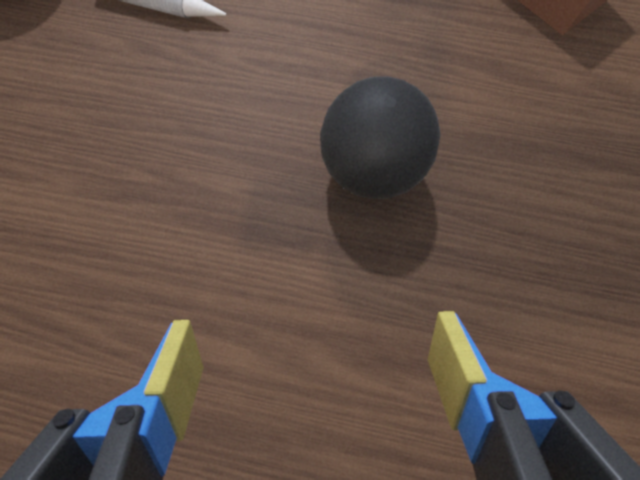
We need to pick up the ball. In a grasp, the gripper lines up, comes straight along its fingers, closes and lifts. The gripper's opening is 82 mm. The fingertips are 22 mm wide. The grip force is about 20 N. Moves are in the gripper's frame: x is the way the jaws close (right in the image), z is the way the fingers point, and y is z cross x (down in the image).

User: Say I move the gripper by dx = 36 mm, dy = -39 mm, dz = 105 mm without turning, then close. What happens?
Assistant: It's held firmly, and lifts cleanly.
